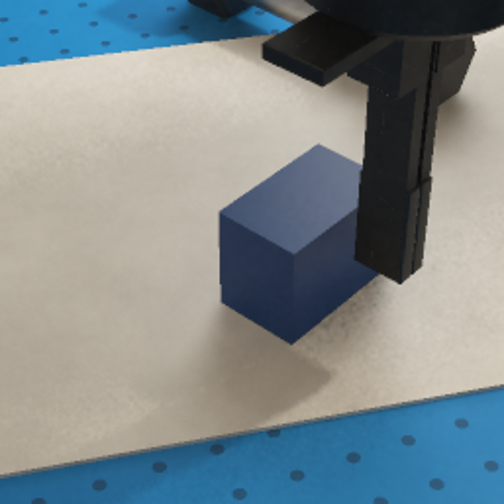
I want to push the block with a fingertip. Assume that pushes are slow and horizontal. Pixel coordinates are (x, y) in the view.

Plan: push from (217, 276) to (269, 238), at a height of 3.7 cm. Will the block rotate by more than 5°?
No.

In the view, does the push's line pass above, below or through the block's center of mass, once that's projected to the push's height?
Through it

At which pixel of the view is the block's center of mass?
(305, 242)

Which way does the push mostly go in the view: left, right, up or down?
right
